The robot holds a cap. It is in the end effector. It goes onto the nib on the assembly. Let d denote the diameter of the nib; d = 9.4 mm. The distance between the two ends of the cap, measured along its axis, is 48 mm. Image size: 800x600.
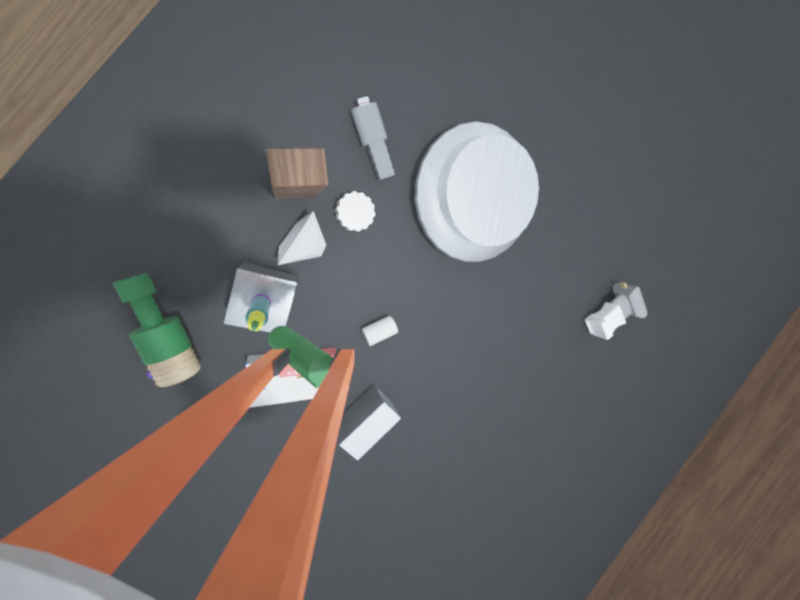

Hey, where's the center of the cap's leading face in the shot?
[280, 336]

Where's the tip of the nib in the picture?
[253, 328]

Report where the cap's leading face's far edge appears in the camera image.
[278, 348]

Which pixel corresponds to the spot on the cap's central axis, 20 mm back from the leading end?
[295, 348]

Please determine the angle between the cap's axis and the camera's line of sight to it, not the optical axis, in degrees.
27.3

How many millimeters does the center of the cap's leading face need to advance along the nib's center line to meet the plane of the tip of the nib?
16 mm

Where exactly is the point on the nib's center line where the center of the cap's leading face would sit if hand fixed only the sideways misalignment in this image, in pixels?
[251, 337]

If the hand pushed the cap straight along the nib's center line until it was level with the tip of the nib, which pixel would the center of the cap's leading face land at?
[280, 328]
